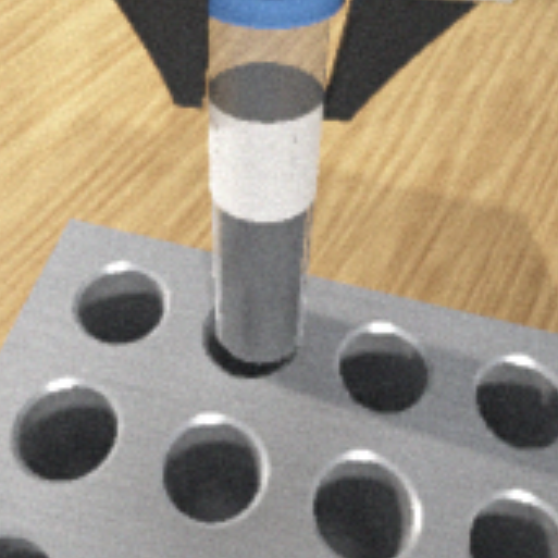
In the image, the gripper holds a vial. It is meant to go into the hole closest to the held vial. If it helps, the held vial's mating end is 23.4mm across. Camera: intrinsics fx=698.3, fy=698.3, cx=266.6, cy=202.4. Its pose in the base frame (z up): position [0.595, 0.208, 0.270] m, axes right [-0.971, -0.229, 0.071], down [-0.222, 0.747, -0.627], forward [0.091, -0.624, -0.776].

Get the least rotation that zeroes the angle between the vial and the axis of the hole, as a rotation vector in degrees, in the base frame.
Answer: [-10, -5, 0]
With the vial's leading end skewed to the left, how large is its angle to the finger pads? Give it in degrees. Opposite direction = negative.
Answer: -5
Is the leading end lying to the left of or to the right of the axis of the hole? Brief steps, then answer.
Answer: Leading end at x=260, y=329, hole at x=250, y=334
Gap along the axis ≈ 3.1 mm
Pushed straight in, it lands at x=259, y=335
Its miss has a component of 8.5 px to the right
Scale that way ≈ 3.66 px/mm
Offset = 8.5 / 3.66 = 2.3 mm
Answer: right
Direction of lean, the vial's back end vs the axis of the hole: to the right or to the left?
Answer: left
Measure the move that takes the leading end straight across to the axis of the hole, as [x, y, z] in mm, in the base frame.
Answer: [2.3, 0.5, 0.0]
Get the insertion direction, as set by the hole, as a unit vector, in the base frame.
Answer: [0.00, 0.00, -1.00]
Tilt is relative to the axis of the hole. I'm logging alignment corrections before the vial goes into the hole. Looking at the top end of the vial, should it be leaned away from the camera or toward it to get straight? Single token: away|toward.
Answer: toward
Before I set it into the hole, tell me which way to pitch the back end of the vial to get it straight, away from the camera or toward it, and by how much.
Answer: Toward the camera by 10°
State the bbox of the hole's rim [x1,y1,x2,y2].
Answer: [206, 297, 294, 375]
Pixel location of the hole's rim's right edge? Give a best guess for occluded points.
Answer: x=294, y=340
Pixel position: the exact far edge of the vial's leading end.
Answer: x=263, y=300
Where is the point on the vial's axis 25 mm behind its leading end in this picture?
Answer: x=261, y=264
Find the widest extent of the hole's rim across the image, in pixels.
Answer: 88 px
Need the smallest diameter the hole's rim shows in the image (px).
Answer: 78 px
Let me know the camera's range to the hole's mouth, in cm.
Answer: 19.4 cm
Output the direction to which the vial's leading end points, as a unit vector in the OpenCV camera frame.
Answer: [-0.02, 0.76, 0.65]
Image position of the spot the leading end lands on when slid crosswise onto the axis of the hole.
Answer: x=251, y=329
